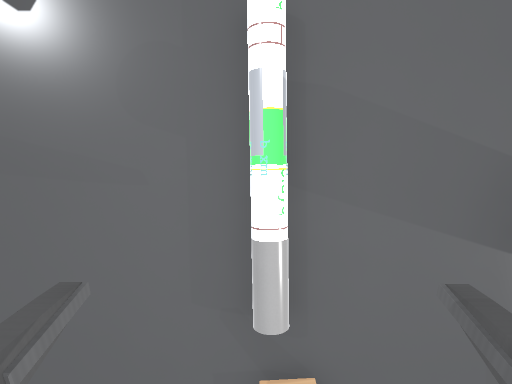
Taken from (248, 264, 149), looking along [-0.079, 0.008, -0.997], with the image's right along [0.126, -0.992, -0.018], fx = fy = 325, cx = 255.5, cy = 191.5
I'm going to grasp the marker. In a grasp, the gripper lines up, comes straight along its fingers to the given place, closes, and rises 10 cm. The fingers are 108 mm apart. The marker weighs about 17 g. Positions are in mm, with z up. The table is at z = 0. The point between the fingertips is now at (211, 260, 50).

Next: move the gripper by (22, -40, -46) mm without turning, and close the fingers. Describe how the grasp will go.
It's held firmly, and lifts cleanly.

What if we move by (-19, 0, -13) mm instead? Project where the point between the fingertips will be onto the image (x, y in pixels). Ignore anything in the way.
(254, 327)

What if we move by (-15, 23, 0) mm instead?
(183, 324)

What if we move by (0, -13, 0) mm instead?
(303, 293)
